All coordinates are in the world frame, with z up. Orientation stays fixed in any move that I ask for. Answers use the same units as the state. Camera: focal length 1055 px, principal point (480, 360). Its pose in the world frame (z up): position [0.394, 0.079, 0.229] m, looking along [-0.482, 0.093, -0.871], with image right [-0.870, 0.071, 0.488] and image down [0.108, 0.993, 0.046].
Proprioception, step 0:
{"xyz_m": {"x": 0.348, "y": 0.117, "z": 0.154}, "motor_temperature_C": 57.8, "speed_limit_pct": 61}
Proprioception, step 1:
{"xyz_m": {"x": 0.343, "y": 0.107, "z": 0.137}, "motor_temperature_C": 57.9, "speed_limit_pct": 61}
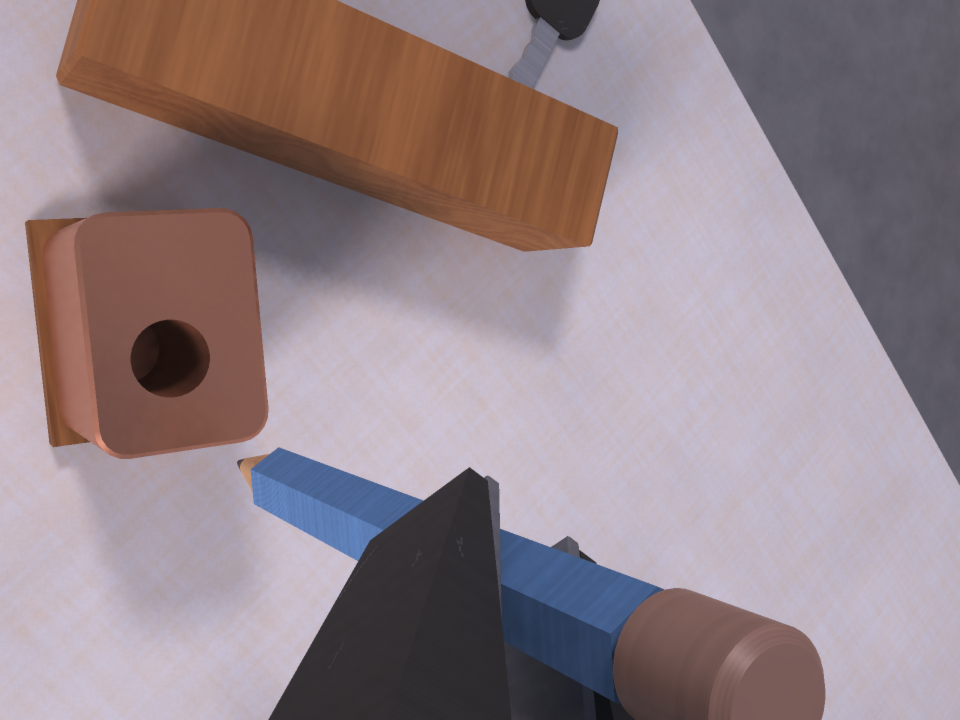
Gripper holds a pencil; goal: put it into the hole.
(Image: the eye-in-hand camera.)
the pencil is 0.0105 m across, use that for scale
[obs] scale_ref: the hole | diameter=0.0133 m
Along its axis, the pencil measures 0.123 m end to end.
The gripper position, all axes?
{"x": 0.343, "y": 0.107, "z": 0.137}
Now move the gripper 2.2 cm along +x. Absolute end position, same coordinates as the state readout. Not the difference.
{"x": 0.365, "y": 0.107, "z": 0.137}
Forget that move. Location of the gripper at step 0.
{"x": 0.348, "y": 0.117, "z": 0.154}
